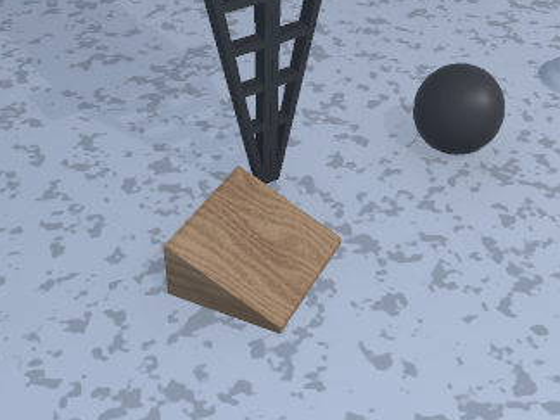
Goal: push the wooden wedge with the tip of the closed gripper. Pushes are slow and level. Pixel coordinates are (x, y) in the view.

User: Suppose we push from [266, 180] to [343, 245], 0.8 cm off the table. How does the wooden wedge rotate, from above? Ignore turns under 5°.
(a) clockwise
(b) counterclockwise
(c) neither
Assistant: a
